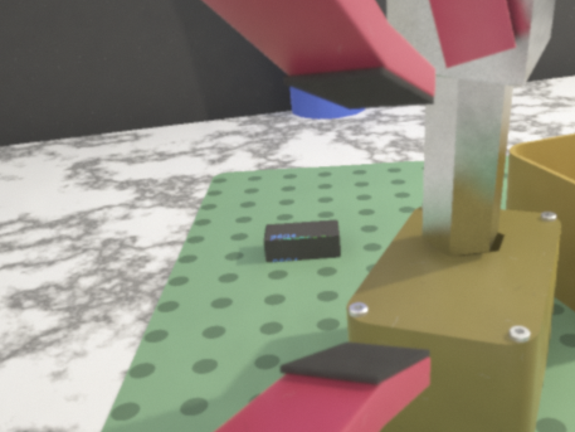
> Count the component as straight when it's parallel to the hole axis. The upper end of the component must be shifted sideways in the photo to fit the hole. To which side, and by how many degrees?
Left, 2°
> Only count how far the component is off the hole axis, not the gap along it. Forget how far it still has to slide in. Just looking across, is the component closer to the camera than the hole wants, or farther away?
closer
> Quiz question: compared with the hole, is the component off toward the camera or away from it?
Toward it
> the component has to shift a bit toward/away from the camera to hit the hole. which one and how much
away, 5.1 mm
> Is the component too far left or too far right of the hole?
left
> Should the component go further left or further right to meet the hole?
right
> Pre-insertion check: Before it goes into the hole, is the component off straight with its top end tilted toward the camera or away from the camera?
Its top end is tilted 11° toward the camera.
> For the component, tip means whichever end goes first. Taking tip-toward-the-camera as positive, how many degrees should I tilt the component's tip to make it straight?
11 degrees
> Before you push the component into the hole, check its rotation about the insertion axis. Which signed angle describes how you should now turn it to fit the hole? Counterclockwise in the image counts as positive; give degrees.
+4°
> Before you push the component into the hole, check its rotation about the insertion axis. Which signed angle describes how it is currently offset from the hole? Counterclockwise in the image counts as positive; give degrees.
-4°
